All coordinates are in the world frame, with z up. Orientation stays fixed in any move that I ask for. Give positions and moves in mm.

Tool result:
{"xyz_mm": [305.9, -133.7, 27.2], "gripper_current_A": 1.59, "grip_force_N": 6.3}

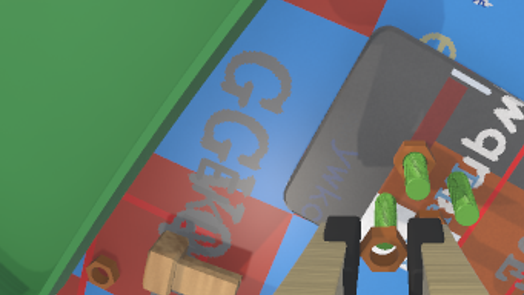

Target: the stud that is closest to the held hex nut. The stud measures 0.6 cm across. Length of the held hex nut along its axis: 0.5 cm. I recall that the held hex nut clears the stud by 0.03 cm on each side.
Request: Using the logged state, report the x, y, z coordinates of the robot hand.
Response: [305.9, -133.7, 27.2]
